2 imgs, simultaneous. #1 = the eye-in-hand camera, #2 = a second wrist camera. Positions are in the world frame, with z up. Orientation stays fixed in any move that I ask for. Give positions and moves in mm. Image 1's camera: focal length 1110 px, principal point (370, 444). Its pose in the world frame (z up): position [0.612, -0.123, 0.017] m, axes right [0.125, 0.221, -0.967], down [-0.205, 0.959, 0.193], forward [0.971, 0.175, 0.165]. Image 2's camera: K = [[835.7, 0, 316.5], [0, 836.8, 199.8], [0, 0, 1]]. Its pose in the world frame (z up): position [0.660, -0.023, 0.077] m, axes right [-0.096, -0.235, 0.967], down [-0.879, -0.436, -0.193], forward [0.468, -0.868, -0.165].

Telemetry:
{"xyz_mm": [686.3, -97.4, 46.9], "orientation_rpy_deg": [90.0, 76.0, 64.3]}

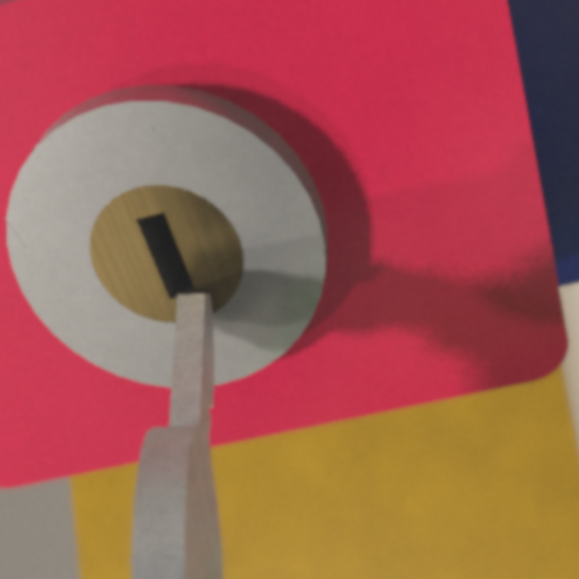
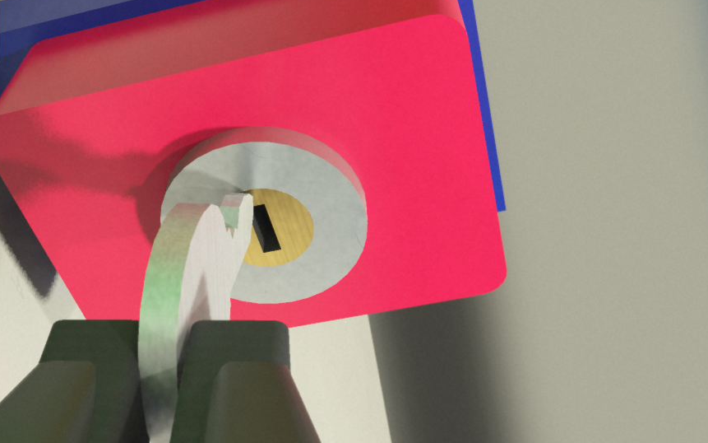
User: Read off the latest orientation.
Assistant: [90.0, 76.0, 64.3]

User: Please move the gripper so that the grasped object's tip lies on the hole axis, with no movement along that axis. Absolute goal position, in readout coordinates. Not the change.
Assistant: [684.0, -102.1, 48.1]
